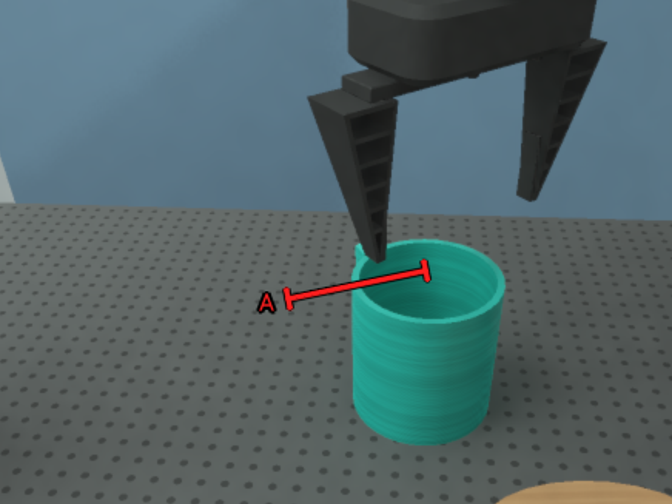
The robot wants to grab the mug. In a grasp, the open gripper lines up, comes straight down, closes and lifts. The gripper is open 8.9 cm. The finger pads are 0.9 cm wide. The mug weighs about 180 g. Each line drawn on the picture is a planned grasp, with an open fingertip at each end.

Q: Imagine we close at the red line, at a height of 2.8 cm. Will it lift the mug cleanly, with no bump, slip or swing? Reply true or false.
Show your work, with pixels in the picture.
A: Open fingertips: (288, 298) and (425, 270)
Way in: clear.
Between the pads: nothing. They close 0.7 cm to the side of it.
Answer: false
